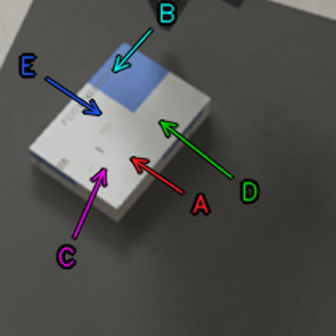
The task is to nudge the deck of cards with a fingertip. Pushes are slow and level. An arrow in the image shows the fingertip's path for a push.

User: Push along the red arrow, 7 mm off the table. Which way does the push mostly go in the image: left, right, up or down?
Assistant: left

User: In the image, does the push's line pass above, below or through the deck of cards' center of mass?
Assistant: Below it

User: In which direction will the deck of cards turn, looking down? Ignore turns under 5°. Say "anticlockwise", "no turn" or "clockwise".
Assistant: clockwise
